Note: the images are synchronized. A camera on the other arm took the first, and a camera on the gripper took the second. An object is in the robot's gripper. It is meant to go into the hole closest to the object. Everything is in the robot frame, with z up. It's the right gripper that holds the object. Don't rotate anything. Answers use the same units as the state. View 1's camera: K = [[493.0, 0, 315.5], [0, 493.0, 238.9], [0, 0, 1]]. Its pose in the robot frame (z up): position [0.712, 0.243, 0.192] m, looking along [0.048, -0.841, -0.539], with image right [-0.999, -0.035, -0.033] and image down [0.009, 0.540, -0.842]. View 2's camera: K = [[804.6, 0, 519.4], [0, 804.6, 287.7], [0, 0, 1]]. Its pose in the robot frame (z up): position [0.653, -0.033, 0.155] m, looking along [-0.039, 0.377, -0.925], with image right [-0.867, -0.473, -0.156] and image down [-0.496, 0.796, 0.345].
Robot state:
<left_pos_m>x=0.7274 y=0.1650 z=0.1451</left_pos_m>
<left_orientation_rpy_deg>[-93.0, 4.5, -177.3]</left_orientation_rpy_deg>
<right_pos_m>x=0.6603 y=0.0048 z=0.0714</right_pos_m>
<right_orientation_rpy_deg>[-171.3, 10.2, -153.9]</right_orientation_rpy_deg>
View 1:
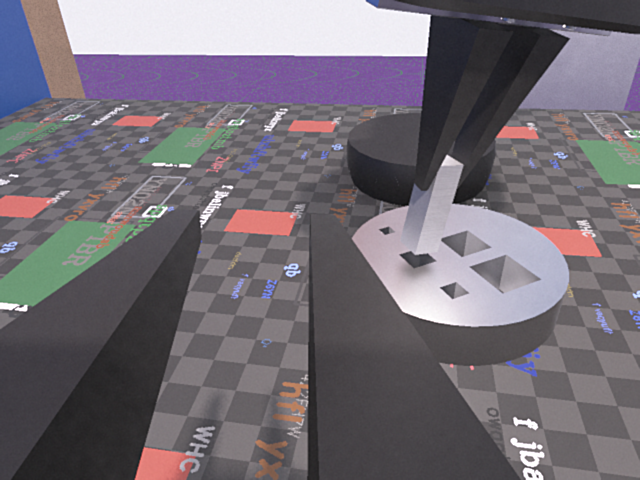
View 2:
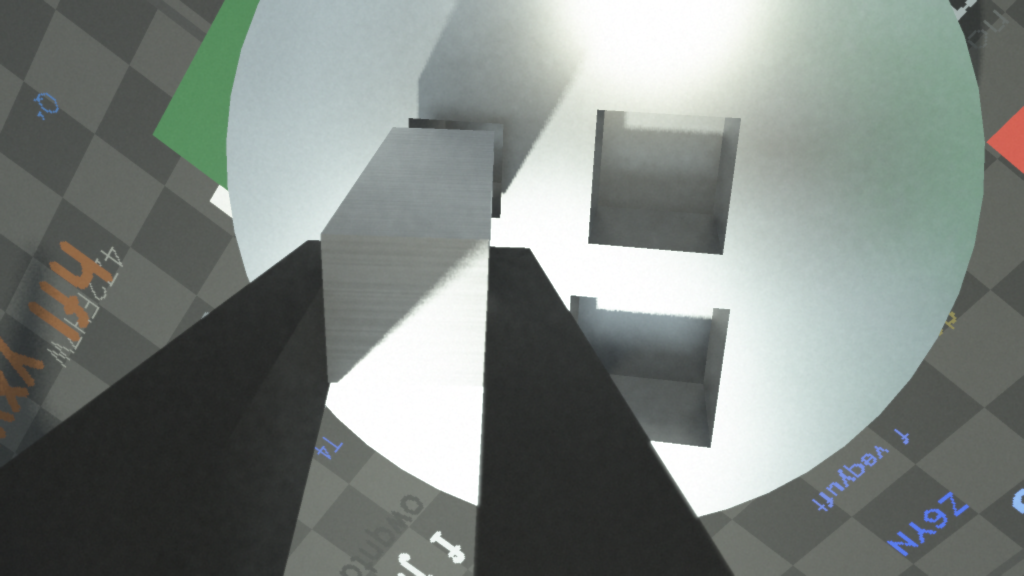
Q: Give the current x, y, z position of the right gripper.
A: x=0.6603 y=0.0048 z=0.0714

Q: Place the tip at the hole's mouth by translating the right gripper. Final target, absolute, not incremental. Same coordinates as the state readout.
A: x=0.6602 y=0.0049 z=0.0635

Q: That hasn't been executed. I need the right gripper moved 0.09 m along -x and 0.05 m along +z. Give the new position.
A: x=0.5703 y=0.0048 z=0.1214
